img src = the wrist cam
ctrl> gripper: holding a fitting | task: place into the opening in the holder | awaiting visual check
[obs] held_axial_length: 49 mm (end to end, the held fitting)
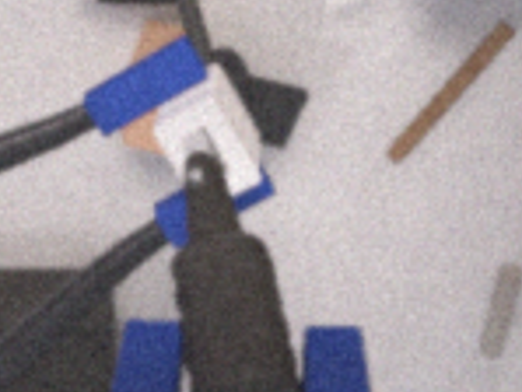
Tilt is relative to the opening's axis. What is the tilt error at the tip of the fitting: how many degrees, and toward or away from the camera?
23° toward the camera
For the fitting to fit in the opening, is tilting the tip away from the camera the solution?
Yes
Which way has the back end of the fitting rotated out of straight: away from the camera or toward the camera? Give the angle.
Away from the camera, 23°
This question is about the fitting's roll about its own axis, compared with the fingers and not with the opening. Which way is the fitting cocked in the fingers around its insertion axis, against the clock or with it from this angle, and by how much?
Against the clock, 16°
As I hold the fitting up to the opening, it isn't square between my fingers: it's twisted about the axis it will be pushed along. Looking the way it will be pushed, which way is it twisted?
Counterclockwise
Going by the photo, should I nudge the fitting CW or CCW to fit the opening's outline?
Nudge it 12° CCW.
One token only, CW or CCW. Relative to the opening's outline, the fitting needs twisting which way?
CCW
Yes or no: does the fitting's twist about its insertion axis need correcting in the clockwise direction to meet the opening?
No
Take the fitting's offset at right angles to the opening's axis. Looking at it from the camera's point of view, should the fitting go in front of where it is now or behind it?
behind
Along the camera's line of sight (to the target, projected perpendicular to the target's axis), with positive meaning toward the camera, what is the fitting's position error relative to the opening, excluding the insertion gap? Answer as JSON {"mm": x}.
{"mm": 1.7}
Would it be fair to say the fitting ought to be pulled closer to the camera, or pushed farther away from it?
pushed
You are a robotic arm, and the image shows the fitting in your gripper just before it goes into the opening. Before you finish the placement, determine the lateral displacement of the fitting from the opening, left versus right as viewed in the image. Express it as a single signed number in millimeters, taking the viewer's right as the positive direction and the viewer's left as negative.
-1.2 mm
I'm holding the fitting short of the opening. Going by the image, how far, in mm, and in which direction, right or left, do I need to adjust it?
1.2 mm, right
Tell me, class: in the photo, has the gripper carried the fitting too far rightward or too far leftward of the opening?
It has carried it too far leftward.
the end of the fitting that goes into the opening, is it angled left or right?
left
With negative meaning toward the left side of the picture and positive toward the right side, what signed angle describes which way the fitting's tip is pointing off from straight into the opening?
-13°
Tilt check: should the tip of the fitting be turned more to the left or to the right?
right
